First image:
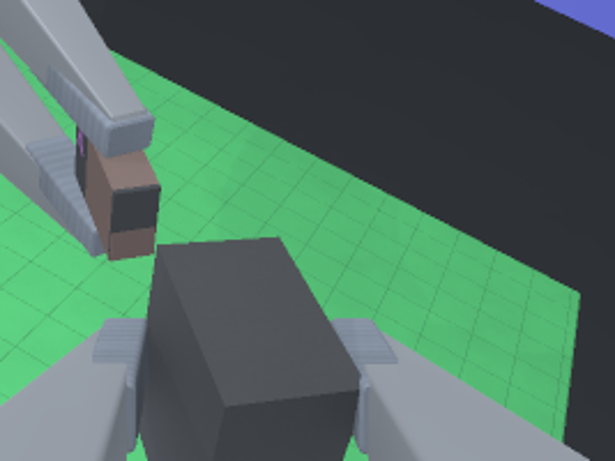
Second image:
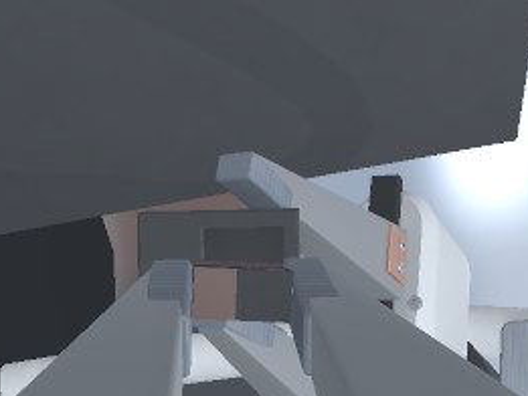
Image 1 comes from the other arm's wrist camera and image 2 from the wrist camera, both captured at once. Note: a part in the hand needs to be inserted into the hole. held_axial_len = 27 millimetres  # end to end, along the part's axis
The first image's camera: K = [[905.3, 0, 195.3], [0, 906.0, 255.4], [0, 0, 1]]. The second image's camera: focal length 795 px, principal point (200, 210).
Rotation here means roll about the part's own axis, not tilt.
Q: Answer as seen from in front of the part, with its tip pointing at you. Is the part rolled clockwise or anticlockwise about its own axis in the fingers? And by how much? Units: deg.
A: 3.6 degrees anticlockwise
